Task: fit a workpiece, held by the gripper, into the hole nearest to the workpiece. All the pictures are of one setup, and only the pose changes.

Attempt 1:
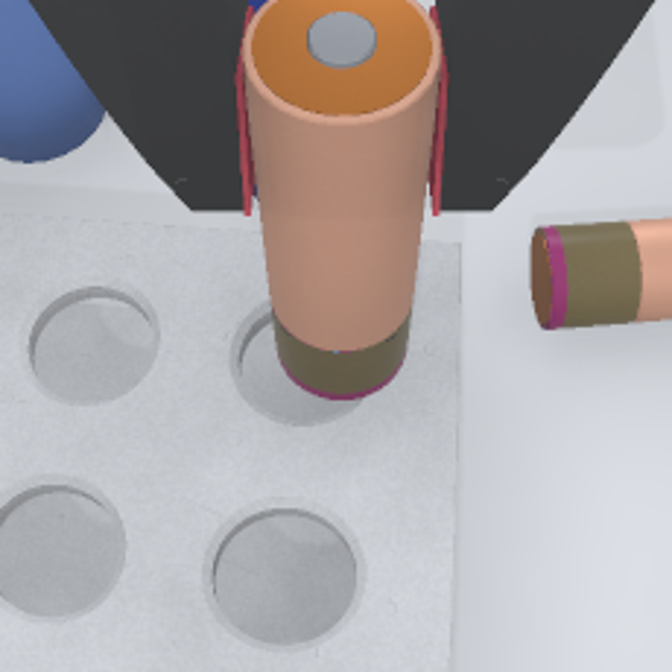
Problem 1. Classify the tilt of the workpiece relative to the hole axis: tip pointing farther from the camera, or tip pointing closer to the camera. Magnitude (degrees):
0.0 degrees

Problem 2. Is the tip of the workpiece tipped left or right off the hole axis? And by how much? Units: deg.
0.0 degrees
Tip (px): (341, 341)
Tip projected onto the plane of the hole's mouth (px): (341, 349)
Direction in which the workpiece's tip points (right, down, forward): [0.00, 0.60, 0.80]

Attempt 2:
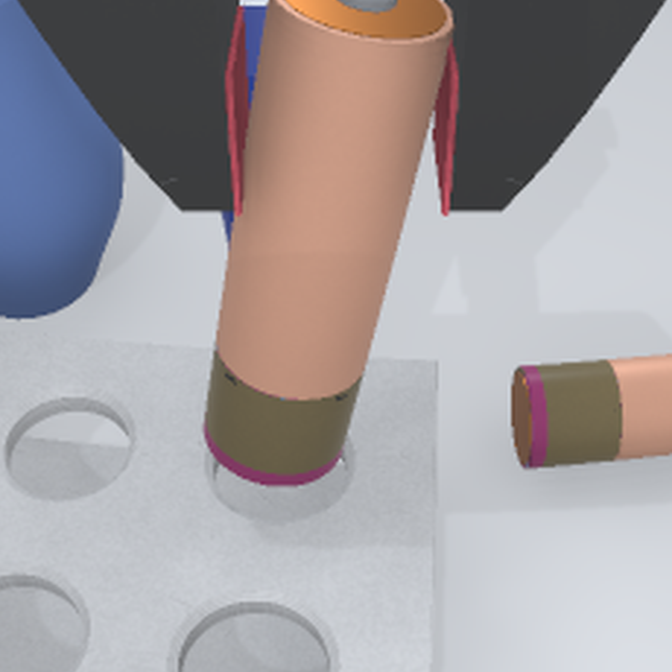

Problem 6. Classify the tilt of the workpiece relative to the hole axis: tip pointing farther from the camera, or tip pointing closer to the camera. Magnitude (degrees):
5.4 degrees closer

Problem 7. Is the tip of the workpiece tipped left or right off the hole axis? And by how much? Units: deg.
11.0 degrees left
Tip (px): (273, 434)
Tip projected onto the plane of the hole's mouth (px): (277, 483)
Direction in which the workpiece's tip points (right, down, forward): [-0.18, 0.84, 0.51]

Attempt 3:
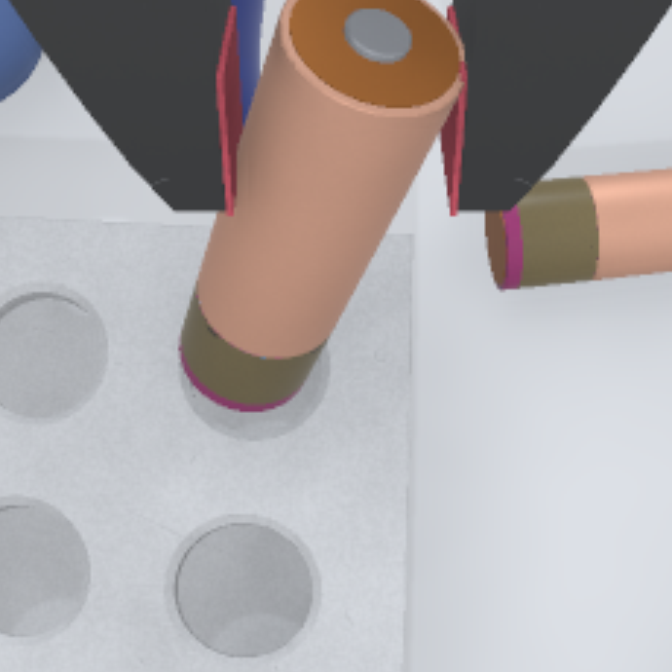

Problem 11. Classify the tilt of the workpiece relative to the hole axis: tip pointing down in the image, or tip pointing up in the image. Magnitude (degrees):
15.8 degrees down

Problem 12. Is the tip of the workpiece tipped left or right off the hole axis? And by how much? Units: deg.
14.5 degrees left
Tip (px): (244, 352)
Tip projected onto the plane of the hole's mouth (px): (246, 358)
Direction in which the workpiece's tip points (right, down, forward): [-0.27, 0.62, 0.73]

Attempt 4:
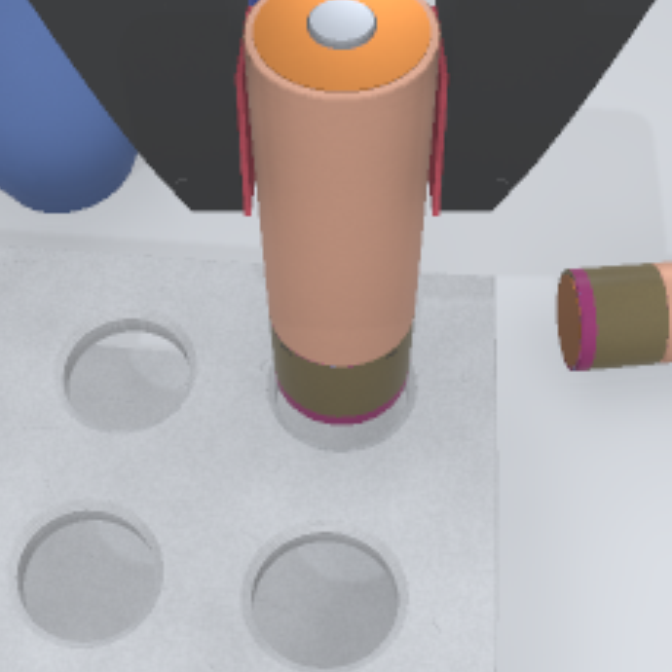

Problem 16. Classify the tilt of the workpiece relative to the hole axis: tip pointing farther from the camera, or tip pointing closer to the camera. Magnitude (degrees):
0.0 degrees

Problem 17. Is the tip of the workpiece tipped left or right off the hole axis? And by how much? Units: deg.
0.0 degrees
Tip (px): (341, 367)
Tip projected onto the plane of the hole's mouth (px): (341, 384)
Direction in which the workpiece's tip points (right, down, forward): [0.00, 0.67, 0.74]

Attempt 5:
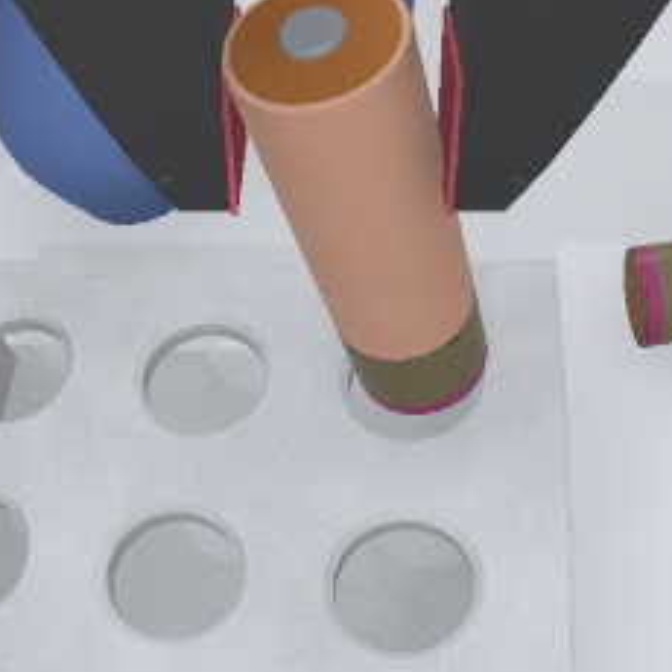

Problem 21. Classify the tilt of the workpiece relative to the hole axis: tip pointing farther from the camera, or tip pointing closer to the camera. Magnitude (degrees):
0.6 degrees farther

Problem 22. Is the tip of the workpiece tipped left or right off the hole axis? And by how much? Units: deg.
6.8 degrees right
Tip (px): (421, 356)
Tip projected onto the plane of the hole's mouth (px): (424, 384)
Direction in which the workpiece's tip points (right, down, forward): [0.22, 0.64, 0.74]
